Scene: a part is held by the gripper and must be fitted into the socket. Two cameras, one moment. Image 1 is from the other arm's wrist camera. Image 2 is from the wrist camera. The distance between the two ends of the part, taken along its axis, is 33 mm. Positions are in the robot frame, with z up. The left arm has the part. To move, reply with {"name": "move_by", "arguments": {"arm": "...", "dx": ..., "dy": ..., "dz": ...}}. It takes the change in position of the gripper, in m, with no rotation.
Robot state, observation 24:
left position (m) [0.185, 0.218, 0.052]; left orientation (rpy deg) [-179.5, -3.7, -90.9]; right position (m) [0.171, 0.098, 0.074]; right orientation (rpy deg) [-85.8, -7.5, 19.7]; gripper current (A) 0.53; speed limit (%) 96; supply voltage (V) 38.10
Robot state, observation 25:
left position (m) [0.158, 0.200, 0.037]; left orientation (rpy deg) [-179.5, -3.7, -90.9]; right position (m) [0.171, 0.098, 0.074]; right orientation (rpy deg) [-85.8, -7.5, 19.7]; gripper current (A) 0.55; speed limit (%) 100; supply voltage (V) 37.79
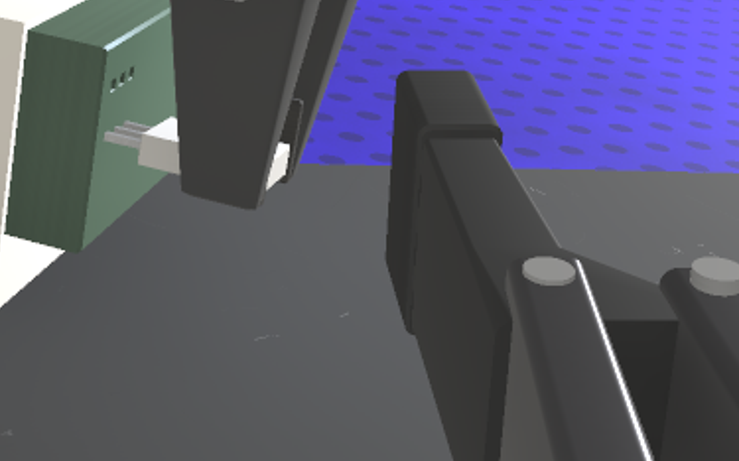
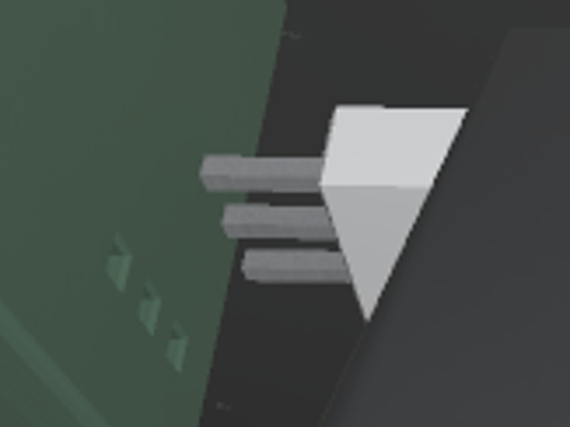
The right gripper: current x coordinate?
0.171 m
